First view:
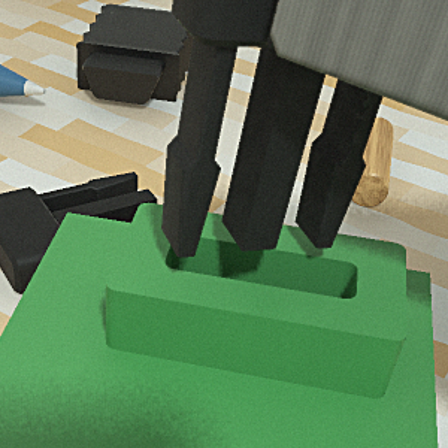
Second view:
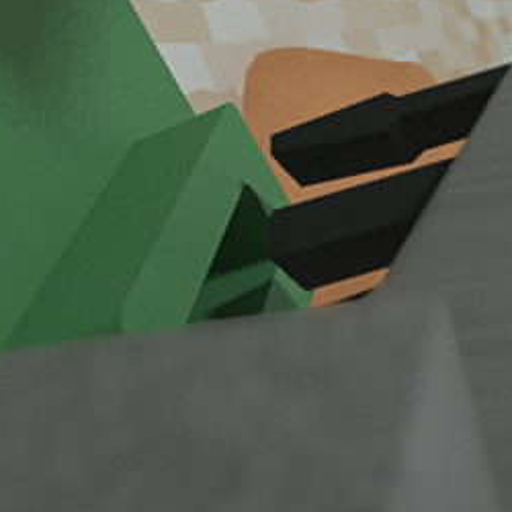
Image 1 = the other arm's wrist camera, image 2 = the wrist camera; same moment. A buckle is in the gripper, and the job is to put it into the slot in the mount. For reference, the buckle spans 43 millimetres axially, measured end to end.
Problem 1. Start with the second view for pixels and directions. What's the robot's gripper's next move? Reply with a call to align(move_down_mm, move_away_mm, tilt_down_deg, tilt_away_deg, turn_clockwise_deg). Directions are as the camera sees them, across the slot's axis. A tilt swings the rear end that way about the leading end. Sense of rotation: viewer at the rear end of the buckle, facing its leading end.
align(1.1, -2.4, -6, 2, 30)

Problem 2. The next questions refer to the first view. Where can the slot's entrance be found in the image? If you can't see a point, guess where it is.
(261, 265)

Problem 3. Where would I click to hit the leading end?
(247, 237)

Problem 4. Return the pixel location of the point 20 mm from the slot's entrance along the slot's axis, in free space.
(284, 136)

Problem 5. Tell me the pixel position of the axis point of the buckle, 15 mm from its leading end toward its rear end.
(273, 136)

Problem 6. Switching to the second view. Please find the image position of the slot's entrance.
(238, 284)

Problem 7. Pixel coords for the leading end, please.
(284, 252)

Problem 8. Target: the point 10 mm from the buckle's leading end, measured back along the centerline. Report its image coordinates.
(380, 224)

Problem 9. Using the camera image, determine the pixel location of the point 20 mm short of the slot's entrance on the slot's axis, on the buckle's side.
(430, 203)

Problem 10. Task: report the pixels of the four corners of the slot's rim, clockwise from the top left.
(247, 178), (284, 244), (228, 413), (180, 335)

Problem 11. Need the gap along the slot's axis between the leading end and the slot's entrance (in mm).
4 mm

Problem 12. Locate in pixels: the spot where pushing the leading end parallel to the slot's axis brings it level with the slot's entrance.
(244, 269)

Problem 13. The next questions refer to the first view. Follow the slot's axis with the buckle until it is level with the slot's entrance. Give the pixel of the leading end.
(243, 262)

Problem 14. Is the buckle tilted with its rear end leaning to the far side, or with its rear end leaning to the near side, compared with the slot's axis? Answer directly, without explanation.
far side

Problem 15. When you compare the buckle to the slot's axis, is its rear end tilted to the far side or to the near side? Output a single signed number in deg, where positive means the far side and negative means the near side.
5
